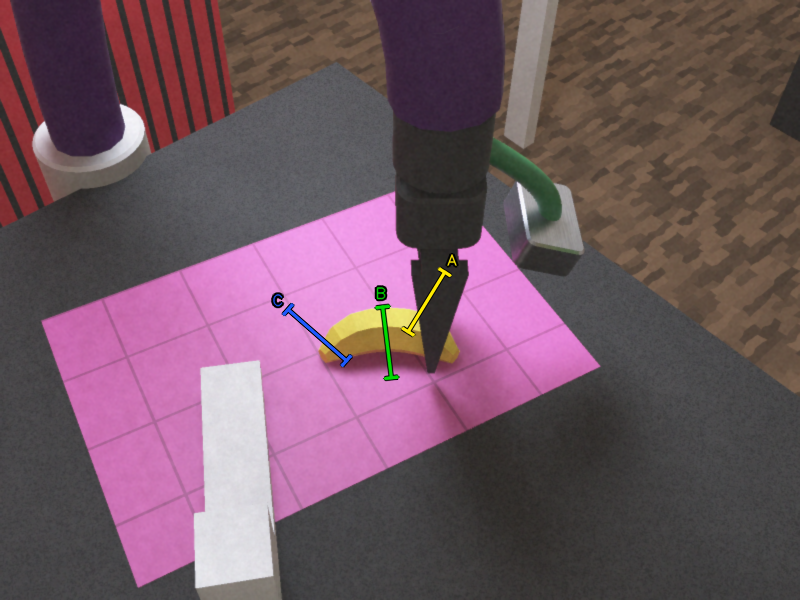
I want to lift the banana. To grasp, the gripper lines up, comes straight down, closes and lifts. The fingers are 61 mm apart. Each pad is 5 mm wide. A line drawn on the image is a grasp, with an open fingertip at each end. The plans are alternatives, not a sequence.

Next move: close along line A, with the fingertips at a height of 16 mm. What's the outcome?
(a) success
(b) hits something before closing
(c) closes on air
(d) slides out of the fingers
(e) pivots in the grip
b

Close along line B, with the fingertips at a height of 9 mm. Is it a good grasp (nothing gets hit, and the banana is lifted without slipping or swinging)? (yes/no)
yes

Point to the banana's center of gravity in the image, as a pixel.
(389, 334)
